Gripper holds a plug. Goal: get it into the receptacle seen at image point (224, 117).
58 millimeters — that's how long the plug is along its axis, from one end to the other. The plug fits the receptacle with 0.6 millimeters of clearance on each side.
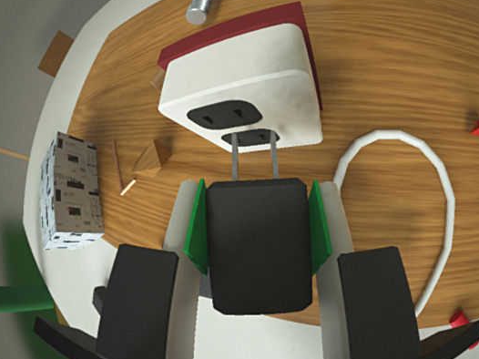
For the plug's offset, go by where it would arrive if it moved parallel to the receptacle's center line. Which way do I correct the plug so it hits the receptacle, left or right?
left
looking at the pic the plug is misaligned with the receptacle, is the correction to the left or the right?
to the left
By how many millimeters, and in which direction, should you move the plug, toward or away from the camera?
2.8 mm away from the camera
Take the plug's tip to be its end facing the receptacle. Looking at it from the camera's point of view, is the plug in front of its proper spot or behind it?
front
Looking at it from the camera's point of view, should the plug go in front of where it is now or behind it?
behind
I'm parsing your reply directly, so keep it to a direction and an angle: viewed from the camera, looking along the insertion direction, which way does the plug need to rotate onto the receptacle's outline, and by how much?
counterclockwise 20°
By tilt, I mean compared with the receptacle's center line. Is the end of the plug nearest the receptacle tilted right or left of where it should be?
left
